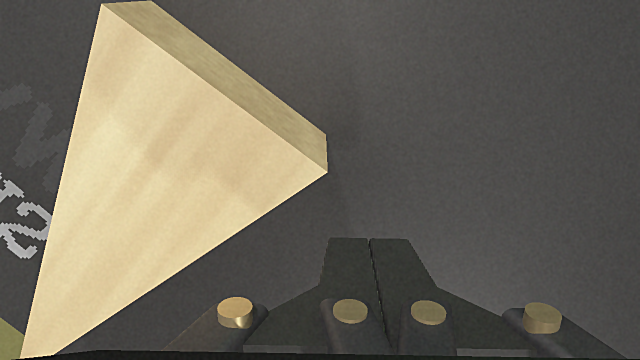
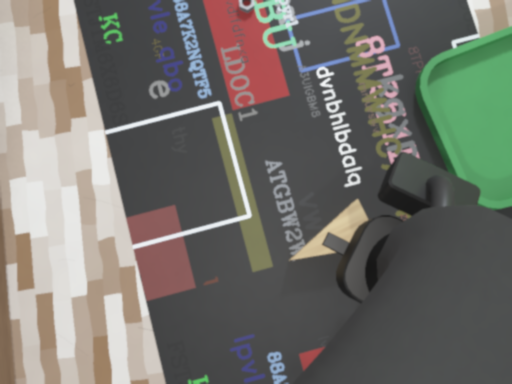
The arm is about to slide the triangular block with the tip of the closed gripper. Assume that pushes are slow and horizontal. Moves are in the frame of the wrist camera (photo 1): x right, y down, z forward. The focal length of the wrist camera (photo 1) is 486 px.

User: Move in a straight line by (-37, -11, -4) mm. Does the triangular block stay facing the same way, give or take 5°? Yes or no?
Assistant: Yes

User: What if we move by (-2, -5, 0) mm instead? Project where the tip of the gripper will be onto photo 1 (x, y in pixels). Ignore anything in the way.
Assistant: (355, 234)

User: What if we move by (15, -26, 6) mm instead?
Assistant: (438, 130)

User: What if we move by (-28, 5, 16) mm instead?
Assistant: (230, 276)

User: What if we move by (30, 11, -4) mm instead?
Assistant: (535, 329)
